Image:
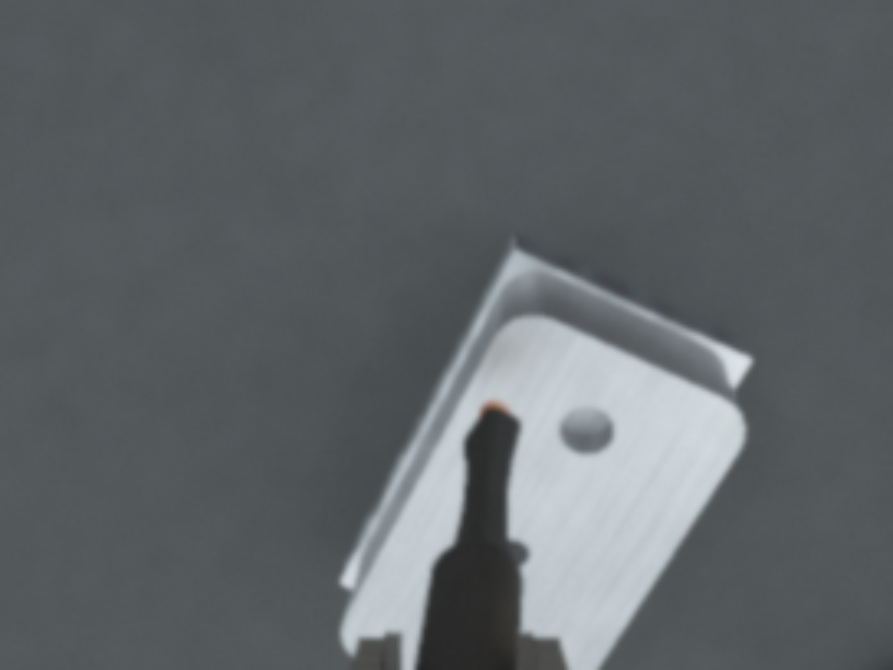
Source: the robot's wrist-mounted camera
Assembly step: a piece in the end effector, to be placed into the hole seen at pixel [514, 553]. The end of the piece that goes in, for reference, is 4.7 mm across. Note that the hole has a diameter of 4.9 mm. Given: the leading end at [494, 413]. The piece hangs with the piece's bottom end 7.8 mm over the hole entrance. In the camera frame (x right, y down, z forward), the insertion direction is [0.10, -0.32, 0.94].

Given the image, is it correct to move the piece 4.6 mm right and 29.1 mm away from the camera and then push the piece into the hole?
Yes. It's already straight, so go ahead.

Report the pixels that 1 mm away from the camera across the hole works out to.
5.3

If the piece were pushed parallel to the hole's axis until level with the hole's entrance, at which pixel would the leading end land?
[497, 387]

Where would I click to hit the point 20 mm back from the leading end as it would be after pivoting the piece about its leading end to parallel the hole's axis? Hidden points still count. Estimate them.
[486, 491]
